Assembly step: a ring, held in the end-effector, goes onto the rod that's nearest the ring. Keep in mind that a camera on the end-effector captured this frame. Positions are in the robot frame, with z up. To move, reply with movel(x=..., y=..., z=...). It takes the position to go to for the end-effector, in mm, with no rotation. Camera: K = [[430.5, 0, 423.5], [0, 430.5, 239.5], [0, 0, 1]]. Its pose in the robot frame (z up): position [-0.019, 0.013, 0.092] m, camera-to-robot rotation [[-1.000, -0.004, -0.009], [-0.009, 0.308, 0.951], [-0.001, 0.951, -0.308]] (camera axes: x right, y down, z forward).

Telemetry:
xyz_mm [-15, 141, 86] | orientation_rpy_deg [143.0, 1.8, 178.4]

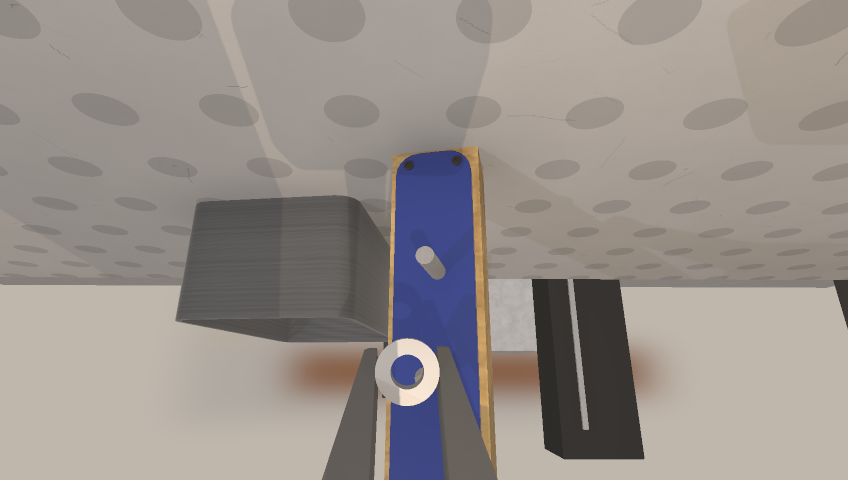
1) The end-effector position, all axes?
[-15, 141, 86]
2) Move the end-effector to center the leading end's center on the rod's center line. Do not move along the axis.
movel(x=-17, y=140, z=88)
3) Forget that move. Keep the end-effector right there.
movel(x=-15, y=141, z=86)
